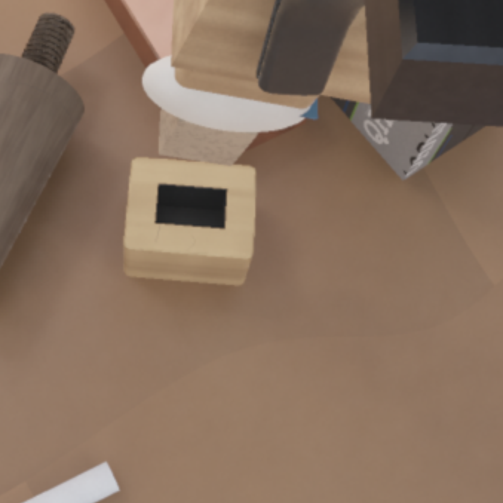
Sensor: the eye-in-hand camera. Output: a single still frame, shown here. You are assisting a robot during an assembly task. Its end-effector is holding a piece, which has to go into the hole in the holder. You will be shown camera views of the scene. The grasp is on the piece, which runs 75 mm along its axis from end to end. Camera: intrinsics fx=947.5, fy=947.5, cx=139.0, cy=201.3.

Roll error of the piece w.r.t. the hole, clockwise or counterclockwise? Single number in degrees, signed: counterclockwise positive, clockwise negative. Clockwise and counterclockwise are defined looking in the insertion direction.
2

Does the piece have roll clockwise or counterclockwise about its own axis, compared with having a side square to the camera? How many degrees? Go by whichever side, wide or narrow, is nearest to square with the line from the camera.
counterclockwise, 29°

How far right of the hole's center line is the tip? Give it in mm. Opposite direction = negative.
-1

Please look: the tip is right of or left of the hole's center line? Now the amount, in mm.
left, 1 mm

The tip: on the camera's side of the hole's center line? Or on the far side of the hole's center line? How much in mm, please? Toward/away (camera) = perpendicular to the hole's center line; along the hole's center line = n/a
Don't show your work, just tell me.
far side, 2 mm

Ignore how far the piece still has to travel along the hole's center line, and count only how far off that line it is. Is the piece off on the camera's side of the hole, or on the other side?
the other side

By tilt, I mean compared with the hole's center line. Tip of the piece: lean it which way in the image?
Right

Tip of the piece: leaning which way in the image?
Left

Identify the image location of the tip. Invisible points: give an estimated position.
x=194, y=140

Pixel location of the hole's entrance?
x=191, y=205

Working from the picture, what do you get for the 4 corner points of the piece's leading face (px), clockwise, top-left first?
x=161, y=114, x=229, y=126, x=228, y=165, x=159, y=154

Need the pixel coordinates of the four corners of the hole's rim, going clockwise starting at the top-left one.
x=158, y=183, x=226, y=189, x=224, y=228, x=155, y=222

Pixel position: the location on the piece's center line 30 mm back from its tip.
x=248, y=64

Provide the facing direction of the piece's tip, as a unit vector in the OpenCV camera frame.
[-0.25, 0.37, 0.89]

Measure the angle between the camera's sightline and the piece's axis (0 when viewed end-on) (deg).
32°

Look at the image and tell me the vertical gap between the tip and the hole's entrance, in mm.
27 mm

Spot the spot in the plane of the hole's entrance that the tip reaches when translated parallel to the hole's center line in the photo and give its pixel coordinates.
x=187, y=197

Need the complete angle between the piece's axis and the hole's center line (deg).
14°
